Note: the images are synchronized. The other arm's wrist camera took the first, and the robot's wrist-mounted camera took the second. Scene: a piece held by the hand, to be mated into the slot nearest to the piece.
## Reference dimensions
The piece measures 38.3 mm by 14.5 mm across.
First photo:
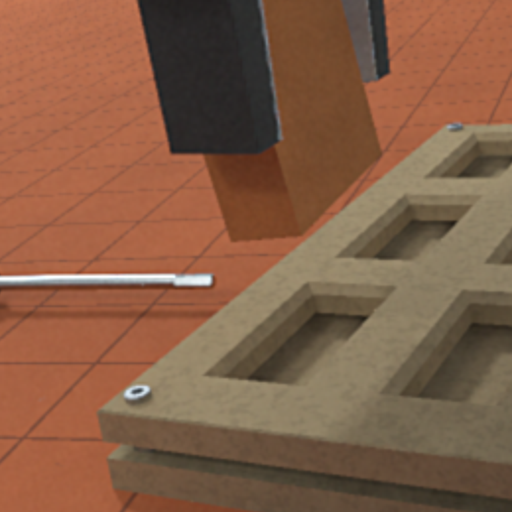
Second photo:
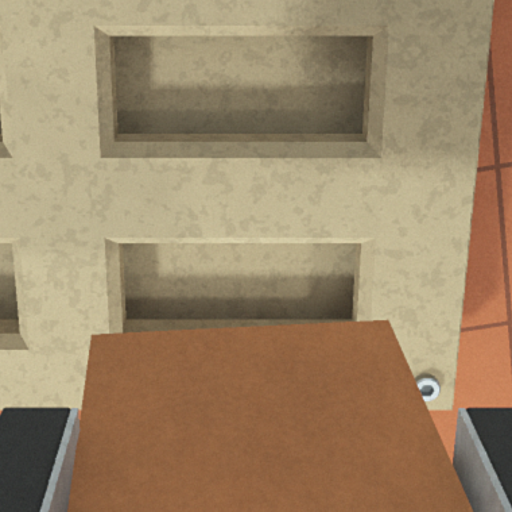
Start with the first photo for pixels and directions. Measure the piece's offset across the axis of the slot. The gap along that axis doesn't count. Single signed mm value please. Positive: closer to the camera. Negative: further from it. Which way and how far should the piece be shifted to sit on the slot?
-2.1
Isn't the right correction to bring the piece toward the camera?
No
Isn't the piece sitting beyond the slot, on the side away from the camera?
No
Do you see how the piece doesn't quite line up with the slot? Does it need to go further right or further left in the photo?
It needs to go further left.
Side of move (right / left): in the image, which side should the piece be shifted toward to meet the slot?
Left
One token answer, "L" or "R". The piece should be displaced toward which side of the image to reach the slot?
L
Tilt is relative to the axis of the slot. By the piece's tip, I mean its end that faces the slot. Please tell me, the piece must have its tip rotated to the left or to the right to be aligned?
To the left.
